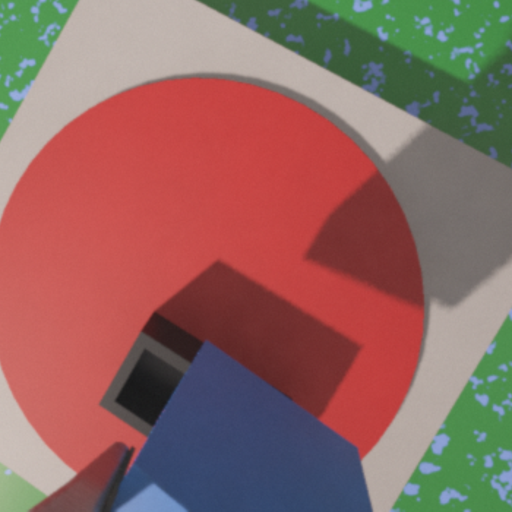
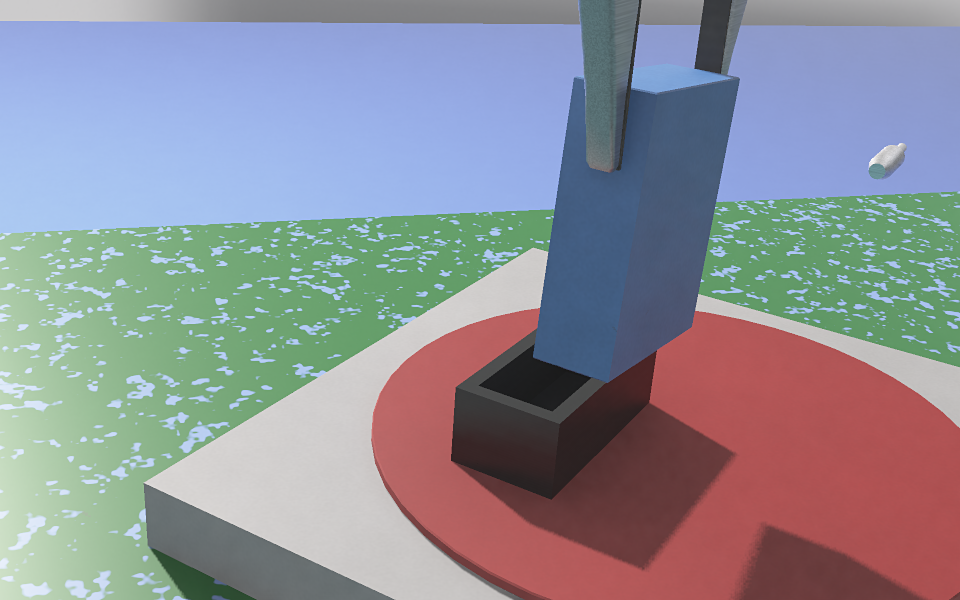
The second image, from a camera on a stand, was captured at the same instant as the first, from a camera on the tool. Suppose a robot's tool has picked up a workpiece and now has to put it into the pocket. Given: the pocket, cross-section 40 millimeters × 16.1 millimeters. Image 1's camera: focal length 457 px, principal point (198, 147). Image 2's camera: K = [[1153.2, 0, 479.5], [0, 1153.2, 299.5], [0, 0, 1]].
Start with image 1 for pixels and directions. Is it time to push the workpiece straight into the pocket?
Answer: Not yet. Swing the workpiece's back end 5.6° right and 2.5° away from the camera, pivoting on its leading end. Move the workpiece 15.6 mm left and 9.6 mm away from the camera. Then push it straight in.
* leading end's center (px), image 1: (261, 418)
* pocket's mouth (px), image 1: (195, 418)
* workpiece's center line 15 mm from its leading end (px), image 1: (256, 457)
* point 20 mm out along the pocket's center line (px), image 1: (184, 470)
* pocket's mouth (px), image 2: (563, 359)
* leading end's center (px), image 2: (616, 342)
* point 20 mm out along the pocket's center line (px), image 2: (572, 269)
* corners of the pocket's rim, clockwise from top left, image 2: (478, 385), (572, 315), (639, 336), (552, 411)
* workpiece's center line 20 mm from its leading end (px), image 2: (634, 239)
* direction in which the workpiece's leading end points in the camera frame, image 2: [-0.12, 0.94, 0.33]
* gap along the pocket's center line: 12.8 mm
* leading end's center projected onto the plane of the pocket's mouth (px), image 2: (609, 402)
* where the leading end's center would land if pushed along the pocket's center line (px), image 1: (260, 390)
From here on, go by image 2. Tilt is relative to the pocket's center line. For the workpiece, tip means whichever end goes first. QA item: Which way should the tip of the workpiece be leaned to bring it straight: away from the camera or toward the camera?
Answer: The tip should be leaned 5.6° away from the camera.
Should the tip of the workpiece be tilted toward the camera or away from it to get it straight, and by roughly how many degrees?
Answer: Away from the camera, 5.6°
